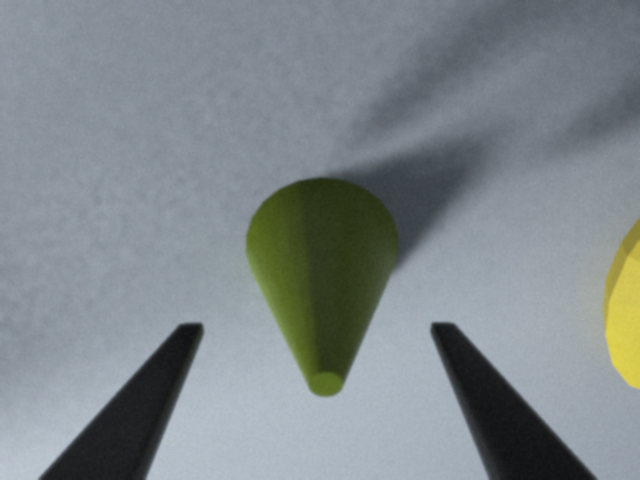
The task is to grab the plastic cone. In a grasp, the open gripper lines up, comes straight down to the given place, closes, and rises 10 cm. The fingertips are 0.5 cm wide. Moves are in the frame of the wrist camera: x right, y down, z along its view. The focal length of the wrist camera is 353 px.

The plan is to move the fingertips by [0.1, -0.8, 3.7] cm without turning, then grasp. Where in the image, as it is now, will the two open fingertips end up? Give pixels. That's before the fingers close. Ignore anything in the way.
[235, 284] and [403, 283]

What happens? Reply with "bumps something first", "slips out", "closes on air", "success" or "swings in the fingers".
success
